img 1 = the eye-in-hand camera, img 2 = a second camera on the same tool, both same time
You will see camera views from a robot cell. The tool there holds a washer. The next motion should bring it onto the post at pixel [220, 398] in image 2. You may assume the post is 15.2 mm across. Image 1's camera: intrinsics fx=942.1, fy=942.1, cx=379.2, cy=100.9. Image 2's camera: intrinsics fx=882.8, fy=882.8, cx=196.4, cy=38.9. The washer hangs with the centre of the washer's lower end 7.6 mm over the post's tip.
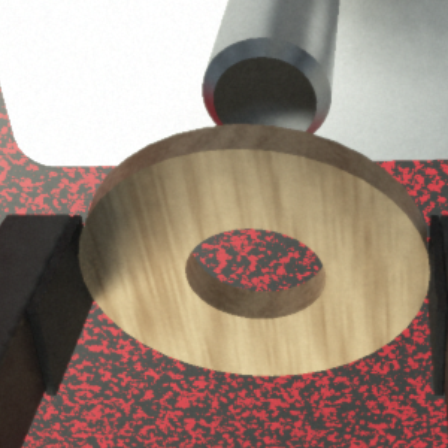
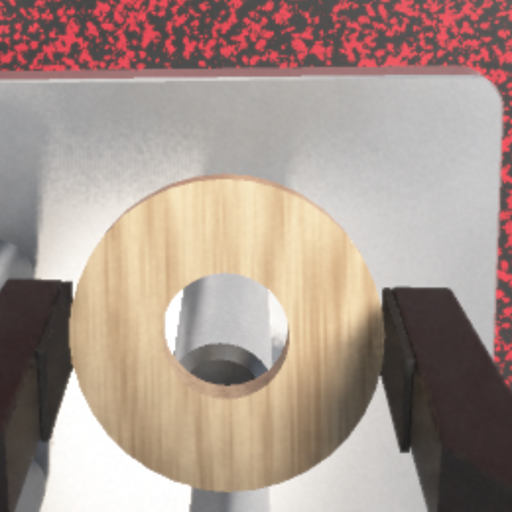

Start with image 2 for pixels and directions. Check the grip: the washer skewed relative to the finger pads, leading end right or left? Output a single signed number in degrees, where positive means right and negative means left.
0
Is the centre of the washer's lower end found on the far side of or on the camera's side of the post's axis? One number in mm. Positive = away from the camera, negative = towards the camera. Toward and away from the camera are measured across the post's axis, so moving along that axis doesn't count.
-15.3
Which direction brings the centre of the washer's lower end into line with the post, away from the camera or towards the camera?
away
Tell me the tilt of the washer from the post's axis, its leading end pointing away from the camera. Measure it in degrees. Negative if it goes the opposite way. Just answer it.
9
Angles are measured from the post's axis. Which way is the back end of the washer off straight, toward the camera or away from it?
Toward the camera, by 9°.
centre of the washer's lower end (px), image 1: [259, 248]
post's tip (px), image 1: [265, 102]
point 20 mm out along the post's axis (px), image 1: [243, 210]
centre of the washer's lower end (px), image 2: [226, 324]
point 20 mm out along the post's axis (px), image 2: [216, 495]
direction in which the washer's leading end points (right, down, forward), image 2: [0.05, -0.02, 1.00]
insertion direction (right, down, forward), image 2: [0.05, -0.18, 0.98]
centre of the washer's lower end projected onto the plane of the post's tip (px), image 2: [227, 297]
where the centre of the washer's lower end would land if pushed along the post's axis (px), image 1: [266, 208]
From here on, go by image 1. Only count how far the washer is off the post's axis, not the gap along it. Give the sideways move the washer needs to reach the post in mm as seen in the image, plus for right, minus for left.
-2.3 mm
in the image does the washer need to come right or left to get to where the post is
left
